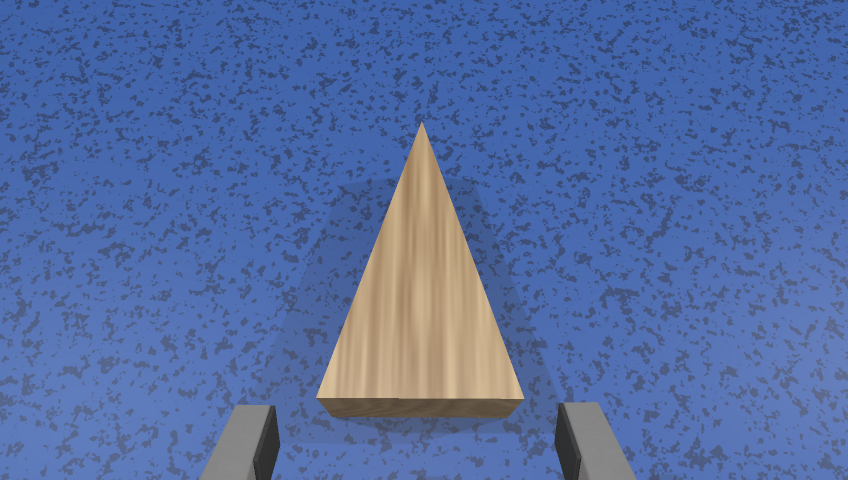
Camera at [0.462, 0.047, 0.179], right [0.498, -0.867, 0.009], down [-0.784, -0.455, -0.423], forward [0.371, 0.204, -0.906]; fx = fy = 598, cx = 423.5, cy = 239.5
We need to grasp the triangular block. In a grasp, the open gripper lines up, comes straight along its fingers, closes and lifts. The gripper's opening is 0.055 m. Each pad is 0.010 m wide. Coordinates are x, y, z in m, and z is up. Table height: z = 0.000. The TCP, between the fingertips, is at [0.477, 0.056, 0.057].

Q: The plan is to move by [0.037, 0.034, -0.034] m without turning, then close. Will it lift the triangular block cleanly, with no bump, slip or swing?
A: No.

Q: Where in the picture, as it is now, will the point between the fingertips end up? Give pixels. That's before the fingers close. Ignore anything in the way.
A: [379, 262]

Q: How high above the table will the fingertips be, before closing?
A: 0.022 m
